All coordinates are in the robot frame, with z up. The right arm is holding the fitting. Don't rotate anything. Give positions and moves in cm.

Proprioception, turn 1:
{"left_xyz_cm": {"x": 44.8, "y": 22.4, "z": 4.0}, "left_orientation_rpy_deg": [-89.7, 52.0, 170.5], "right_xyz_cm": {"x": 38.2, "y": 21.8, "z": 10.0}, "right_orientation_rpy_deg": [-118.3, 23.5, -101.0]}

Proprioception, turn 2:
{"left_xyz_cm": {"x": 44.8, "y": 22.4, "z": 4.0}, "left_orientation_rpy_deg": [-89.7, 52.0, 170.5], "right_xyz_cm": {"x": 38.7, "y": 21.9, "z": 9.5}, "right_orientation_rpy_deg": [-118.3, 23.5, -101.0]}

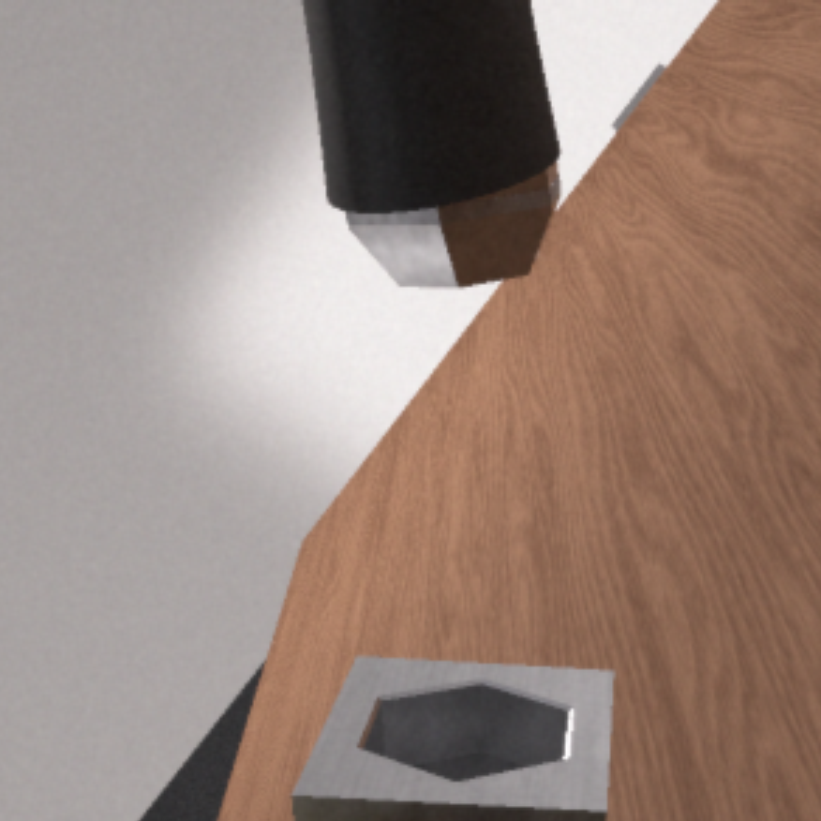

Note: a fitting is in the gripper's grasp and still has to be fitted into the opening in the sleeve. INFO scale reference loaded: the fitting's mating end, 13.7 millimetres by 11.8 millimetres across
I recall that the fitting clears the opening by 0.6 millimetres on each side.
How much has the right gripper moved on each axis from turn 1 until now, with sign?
{"x": 0.5, "y": 0.1, "z": -0.5}
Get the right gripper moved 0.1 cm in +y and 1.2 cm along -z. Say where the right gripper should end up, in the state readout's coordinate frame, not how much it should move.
{"x": 38.7, "y": 22.0, "z": 8.3}
